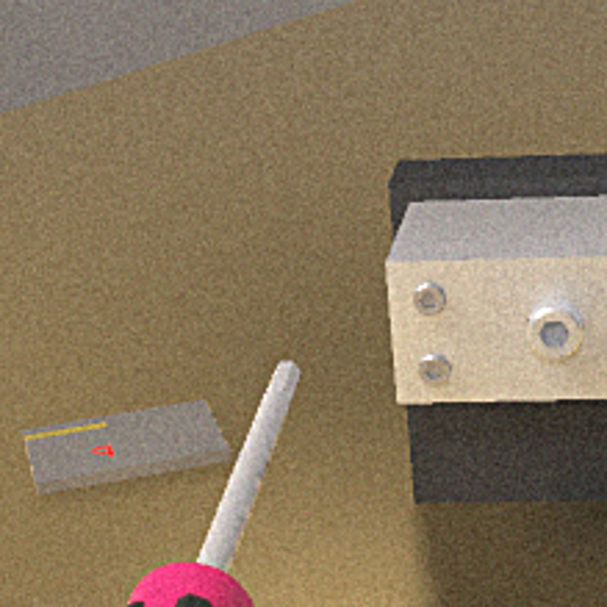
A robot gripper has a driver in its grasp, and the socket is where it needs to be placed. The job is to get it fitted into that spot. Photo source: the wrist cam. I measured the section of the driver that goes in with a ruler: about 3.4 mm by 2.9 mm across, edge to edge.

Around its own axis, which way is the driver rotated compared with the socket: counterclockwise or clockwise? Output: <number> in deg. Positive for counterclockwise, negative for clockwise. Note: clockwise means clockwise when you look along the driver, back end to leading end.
-0.7
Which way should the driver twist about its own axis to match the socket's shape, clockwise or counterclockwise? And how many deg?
0.7 deg counterclockwise
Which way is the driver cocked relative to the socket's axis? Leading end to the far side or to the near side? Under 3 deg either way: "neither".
neither
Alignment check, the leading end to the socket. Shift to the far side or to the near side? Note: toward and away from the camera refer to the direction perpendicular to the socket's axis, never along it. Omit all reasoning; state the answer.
Near side
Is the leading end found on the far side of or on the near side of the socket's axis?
Far side
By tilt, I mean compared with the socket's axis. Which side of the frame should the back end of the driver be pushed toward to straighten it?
Left
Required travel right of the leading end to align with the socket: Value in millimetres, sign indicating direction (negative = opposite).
31.3
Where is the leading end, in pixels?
(288, 371)
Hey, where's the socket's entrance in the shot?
(554, 334)
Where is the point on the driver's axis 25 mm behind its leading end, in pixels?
(257, 451)
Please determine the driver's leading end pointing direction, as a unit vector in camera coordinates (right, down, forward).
[0.03, -0.42, 0.91]
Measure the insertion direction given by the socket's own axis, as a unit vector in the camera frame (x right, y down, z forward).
[0.07, -0.43, 0.90]
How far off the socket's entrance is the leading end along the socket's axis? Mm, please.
9.5 mm
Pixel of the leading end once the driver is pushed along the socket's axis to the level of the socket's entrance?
(300, 345)
